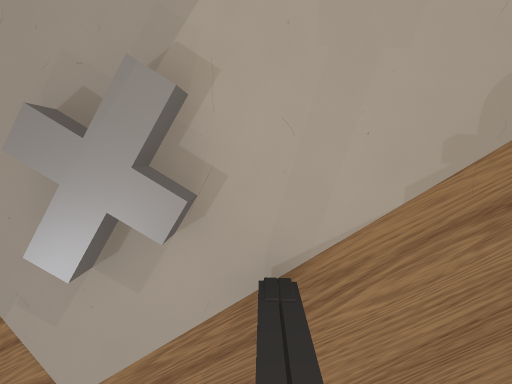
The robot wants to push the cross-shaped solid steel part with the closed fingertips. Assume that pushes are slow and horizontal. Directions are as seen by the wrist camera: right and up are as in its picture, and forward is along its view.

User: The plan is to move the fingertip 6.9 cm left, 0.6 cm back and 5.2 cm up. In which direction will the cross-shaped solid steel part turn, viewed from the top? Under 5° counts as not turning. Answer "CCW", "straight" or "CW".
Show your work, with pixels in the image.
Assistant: The push goes from (276, 293) to (144, 198).
In the image, it goes mostly left.
The center of mass is at (107, 174).
The push's line passes through the center of mass.
Pushing left, through the center of mass, slides it with almost no turn.
Answer: straight

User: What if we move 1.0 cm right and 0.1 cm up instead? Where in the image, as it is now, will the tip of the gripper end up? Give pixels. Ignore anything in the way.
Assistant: (295, 291)

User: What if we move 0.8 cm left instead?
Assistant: (262, 293)
